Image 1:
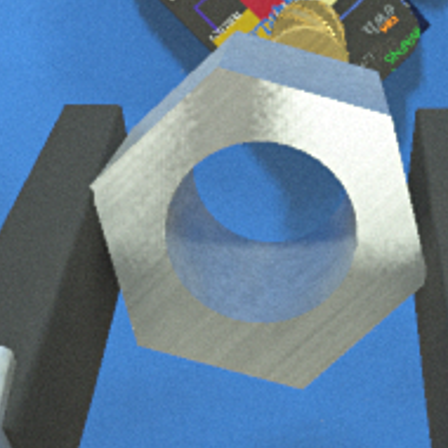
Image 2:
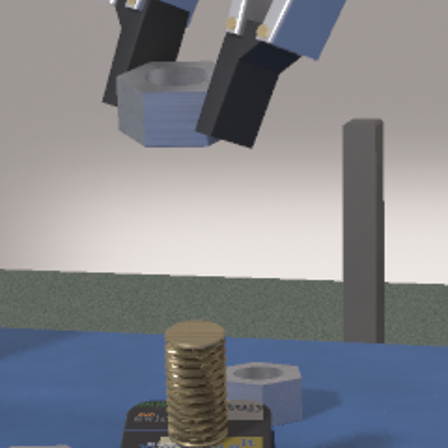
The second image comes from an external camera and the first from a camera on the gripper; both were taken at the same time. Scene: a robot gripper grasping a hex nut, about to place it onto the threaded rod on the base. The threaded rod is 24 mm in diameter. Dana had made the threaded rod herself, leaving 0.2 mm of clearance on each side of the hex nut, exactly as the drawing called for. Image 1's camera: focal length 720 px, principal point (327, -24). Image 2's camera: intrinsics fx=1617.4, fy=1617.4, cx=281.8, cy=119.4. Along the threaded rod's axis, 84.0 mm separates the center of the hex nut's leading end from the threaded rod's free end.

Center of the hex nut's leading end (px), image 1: (272, 167)
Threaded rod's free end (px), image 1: (305, 68)
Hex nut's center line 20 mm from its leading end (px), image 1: (261, 232)
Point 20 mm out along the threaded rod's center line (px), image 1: (303, 90)
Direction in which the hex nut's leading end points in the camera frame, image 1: [-0.01, -0.14, 0.99]
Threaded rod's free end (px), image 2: (195, 332)
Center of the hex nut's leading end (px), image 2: (180, 130)
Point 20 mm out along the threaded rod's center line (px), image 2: (193, 284)
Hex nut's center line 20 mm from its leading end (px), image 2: (178, 77)
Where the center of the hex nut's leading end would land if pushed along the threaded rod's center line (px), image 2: (186, 341)
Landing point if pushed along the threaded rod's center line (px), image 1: (292, 40)

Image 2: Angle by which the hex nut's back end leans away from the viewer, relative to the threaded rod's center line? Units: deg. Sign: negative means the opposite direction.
0

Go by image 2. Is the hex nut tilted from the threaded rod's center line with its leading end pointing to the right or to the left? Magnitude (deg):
0 degrees

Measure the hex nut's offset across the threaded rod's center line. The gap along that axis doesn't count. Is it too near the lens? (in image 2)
Yes

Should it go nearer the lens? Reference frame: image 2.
No

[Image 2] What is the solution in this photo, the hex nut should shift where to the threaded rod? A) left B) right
B

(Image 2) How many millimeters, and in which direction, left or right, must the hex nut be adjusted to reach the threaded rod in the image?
3.3 mm, right

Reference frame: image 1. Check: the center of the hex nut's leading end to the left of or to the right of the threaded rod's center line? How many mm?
Left, 3.3 mm

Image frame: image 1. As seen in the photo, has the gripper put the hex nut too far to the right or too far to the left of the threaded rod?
It has put it too far to the left.
